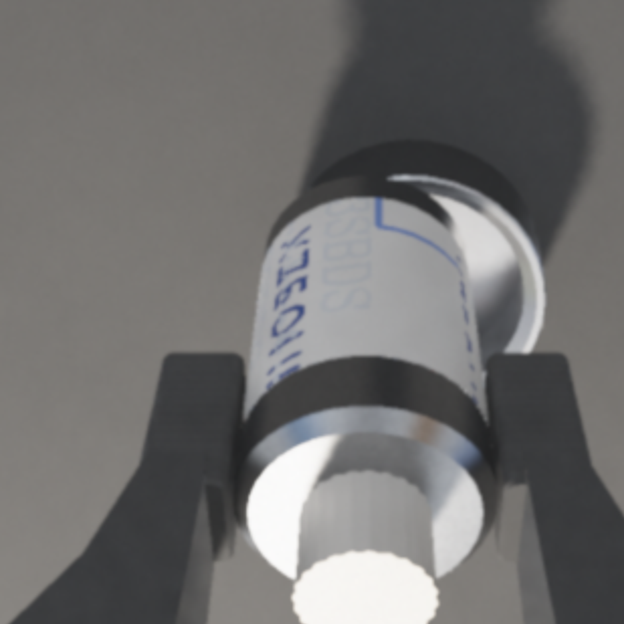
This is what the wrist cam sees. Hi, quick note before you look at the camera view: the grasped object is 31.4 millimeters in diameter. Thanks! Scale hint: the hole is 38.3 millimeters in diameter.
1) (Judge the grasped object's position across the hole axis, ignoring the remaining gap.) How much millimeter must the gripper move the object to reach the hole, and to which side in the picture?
7.7 mm to the right

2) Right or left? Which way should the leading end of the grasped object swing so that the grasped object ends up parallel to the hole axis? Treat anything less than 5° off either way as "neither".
neither

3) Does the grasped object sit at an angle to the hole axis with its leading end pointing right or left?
left

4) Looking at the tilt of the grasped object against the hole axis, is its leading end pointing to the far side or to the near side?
near side

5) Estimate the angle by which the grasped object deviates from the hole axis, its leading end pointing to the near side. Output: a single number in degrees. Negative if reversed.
+8

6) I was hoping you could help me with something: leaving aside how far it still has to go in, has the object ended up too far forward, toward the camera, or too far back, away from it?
forward

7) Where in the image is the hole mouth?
(409, 304)

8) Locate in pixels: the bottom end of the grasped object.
(365, 257)

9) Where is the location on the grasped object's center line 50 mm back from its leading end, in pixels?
(365, 487)

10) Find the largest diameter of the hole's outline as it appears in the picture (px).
230 px

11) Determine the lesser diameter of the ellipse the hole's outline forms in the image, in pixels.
201 px

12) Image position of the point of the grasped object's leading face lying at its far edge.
(360, 326)

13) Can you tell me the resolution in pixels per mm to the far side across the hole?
5.3

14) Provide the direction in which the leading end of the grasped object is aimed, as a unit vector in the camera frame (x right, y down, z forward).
[0.00, -0.60, 0.80]

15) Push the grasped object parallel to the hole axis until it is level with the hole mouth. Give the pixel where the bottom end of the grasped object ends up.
(367, 240)
